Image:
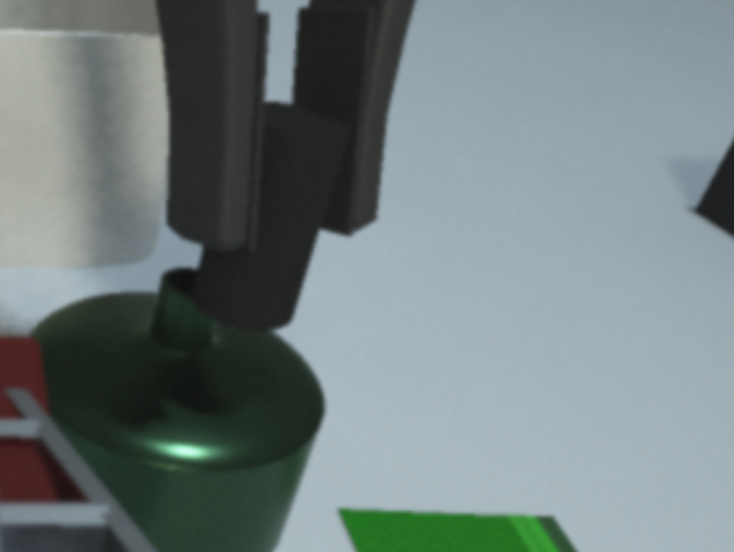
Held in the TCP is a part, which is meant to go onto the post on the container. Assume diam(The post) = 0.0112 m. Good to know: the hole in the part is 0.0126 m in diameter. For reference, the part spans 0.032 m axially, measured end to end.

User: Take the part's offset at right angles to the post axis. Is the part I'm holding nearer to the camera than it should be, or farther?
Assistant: It's nearer than it should be.
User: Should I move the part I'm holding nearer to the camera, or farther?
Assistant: I should move it farther.
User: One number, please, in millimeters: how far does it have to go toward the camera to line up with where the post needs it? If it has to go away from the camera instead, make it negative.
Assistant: -6.7 mm
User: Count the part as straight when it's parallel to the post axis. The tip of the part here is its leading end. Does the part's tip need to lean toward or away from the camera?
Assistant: It needs to lean away from the camera.
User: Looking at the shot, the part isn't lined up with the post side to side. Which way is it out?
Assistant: Right
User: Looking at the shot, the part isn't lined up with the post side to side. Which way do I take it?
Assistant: Left
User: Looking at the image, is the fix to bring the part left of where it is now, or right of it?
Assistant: The fix is to bring it left.
